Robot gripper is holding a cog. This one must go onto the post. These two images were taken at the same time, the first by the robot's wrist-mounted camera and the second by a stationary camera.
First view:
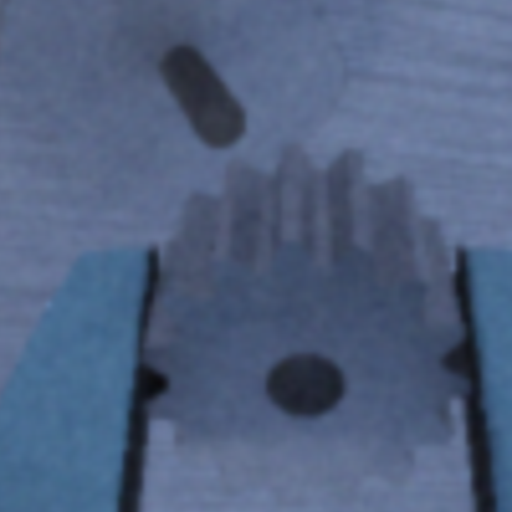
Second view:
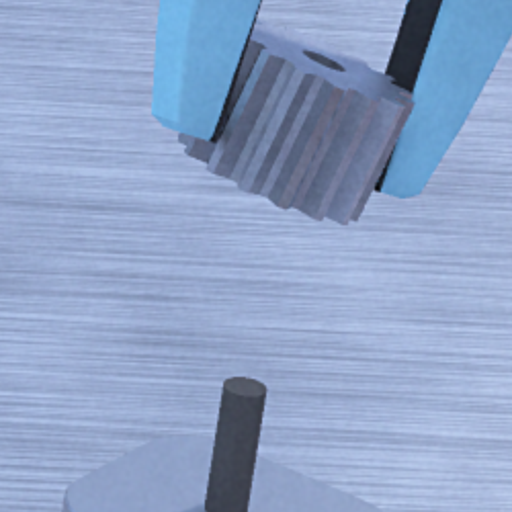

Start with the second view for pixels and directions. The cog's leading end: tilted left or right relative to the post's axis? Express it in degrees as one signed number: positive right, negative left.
-16
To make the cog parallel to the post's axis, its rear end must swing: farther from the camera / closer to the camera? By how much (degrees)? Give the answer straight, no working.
closer, 9°
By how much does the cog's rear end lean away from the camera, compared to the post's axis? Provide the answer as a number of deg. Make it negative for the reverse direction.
9
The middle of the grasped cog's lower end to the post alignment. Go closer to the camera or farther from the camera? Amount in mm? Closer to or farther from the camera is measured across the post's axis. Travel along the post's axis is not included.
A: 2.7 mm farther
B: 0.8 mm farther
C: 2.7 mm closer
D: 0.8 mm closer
C
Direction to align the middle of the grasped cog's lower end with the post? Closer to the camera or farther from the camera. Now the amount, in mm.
closer, 2.7 mm
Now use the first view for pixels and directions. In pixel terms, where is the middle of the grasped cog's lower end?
(306, 273)
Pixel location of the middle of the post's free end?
(221, 124)
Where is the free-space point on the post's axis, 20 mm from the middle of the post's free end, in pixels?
(263, 187)
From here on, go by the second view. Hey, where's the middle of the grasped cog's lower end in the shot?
(267, 178)
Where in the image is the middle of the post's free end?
(245, 386)
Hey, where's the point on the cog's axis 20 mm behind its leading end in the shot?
(320, 67)
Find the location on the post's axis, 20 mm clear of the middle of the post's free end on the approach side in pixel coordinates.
(262, 276)
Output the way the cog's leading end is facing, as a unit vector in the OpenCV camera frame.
[-0.37, 0.88, 0.30]
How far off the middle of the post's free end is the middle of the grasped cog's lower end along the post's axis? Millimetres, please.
36.0 mm
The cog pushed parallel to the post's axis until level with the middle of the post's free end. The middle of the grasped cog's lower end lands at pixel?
(236, 378)
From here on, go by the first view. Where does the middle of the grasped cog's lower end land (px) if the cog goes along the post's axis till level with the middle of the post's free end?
(222, 145)
